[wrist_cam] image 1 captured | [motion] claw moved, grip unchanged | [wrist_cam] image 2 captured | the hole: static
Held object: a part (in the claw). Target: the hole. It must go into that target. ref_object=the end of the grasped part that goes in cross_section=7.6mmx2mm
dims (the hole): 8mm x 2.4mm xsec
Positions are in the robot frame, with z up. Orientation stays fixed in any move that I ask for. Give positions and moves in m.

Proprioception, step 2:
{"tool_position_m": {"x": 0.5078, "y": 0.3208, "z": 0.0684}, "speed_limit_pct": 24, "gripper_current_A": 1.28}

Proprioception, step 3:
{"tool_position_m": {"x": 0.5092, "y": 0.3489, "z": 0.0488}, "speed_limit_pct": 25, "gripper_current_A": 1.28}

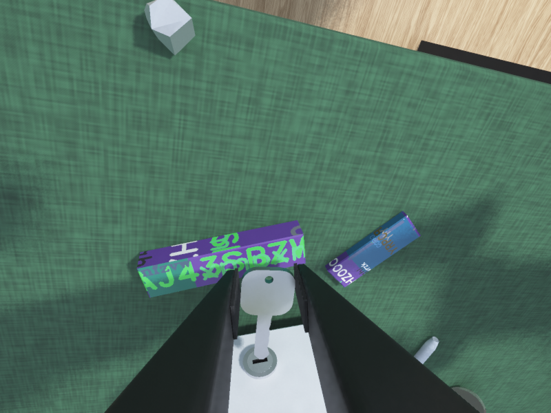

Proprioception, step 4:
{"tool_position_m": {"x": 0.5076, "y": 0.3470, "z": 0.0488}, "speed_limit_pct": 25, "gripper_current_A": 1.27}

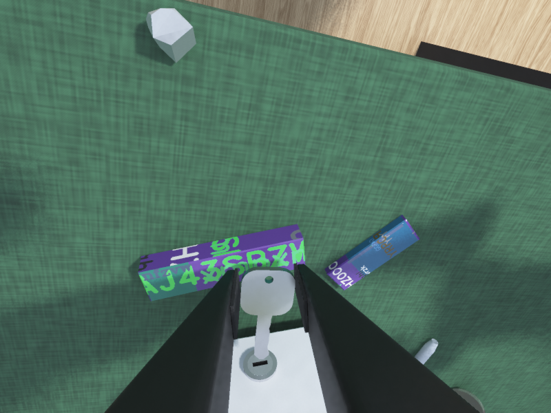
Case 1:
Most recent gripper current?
1.27 A
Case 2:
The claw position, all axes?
{"x": 0.5076, "y": 0.3470, "z": 0.0488}
